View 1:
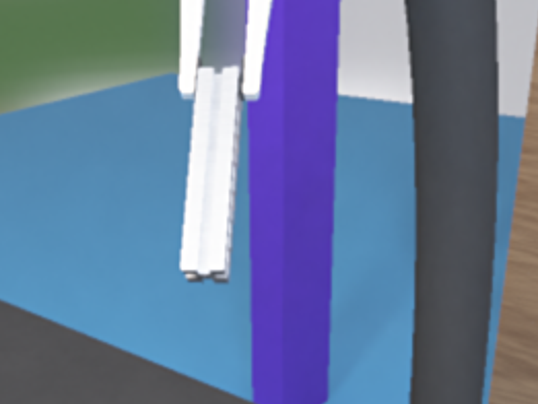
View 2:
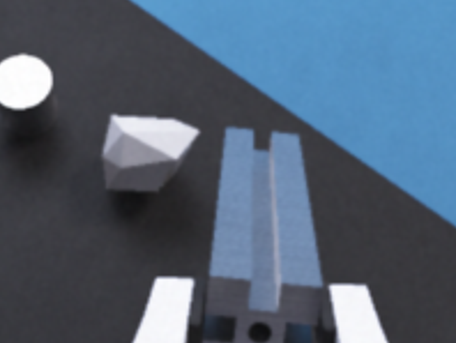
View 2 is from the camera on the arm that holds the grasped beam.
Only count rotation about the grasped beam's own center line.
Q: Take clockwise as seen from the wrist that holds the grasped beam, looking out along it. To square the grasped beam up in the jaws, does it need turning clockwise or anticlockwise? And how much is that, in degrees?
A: anticlockwise, 4°
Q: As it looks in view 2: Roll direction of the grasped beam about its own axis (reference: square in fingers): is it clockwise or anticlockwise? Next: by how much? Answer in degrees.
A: clockwise, 4°
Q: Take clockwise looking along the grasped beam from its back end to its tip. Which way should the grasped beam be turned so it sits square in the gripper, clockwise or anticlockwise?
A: anticlockwise
